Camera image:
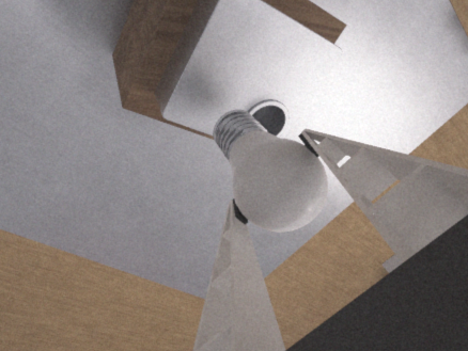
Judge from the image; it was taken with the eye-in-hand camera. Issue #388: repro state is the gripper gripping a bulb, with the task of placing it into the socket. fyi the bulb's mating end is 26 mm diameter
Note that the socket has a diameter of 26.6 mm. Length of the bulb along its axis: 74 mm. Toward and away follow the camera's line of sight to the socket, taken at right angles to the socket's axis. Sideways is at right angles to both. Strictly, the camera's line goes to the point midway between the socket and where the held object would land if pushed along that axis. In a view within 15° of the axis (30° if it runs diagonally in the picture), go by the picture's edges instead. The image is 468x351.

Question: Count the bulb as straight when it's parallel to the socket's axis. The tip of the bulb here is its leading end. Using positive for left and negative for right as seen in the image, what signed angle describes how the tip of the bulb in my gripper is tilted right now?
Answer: 3°
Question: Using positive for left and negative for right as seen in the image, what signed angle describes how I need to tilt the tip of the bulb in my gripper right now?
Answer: -3°
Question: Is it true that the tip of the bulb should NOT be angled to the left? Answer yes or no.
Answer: yes
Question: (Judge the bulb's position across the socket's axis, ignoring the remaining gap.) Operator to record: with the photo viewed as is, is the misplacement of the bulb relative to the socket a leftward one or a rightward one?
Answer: Leftward
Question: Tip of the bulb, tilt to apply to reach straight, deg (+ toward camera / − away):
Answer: -2°
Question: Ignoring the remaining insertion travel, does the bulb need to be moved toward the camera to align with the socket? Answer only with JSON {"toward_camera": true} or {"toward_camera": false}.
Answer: {"toward_camera": false}
